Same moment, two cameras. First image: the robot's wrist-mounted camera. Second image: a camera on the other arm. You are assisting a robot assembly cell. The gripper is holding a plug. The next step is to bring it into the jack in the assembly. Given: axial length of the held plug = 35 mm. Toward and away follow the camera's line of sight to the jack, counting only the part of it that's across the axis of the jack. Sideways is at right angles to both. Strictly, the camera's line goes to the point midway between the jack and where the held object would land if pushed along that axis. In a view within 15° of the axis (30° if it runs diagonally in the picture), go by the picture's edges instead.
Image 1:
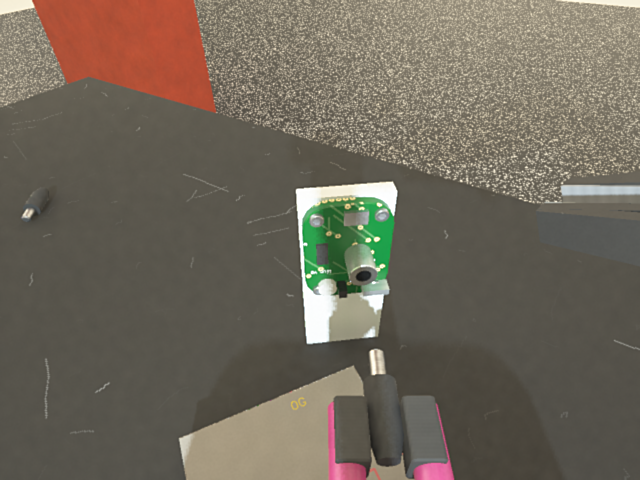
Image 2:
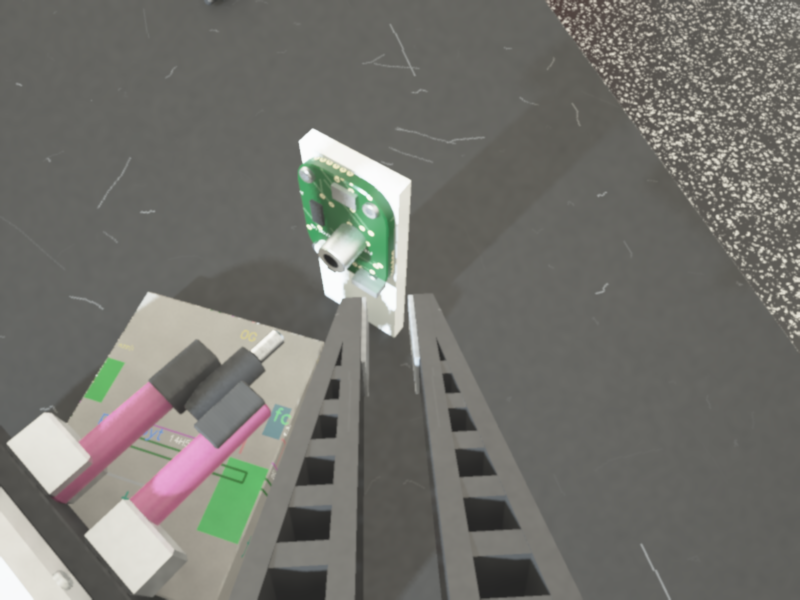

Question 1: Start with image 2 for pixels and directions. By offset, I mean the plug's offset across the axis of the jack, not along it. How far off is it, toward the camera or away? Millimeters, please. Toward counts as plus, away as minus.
-9 mm
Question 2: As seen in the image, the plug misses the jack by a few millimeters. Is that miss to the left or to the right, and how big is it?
To the right, 4 mm
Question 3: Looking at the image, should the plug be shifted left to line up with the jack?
Yes
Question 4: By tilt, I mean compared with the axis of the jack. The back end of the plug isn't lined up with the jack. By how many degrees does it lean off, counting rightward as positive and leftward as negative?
-6°
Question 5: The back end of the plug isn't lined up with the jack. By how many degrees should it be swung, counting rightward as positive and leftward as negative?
+6°
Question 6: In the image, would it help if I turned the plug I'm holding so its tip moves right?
No
